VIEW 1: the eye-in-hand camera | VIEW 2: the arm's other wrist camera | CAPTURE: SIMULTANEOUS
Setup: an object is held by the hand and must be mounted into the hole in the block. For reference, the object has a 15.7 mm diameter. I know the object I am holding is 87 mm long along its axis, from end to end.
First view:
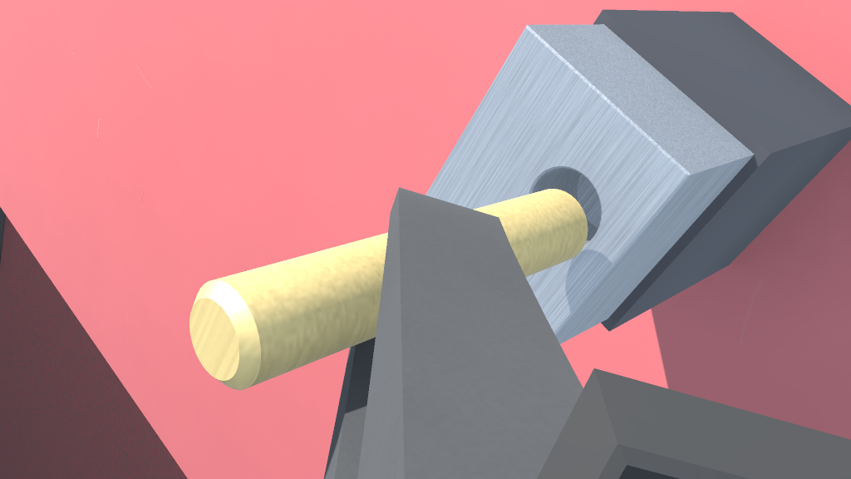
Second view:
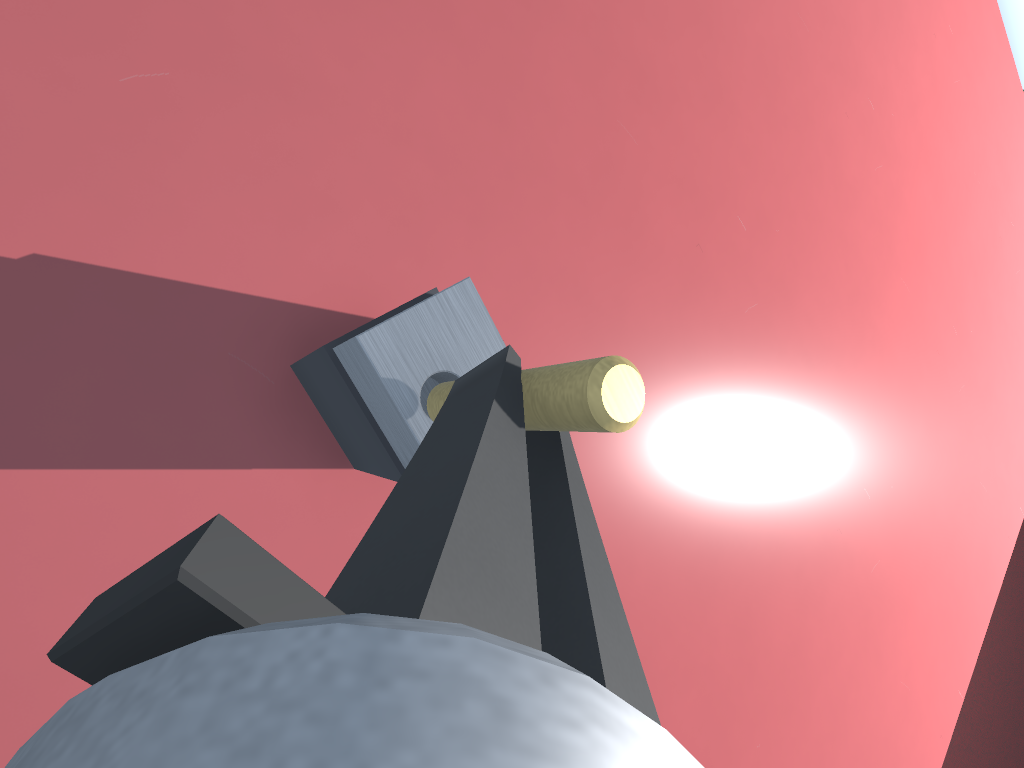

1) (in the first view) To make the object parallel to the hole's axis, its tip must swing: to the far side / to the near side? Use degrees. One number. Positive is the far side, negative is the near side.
0

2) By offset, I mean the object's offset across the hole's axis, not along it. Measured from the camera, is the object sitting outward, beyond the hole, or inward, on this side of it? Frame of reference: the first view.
Inward

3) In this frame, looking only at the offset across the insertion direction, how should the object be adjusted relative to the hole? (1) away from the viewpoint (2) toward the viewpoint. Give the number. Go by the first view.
1

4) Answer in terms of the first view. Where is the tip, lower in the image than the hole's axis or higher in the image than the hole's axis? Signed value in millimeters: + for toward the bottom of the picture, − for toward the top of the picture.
3

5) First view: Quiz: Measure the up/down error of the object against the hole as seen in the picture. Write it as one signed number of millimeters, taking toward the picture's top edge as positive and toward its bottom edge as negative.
-3 mm
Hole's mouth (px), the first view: [563, 209]
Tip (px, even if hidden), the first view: [560, 223]
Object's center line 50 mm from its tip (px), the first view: [399, 277]
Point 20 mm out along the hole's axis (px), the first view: [510, 225]
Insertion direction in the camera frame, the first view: [0.67, -0.20, 0.72]
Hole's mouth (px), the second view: [445, 397]
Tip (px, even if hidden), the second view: [446, 405]
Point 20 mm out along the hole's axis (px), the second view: [470, 395]
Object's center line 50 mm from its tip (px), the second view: [524, 400]
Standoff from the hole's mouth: 7 mm
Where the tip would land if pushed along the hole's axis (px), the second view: [437, 405]
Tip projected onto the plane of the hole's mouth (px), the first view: [577, 217]
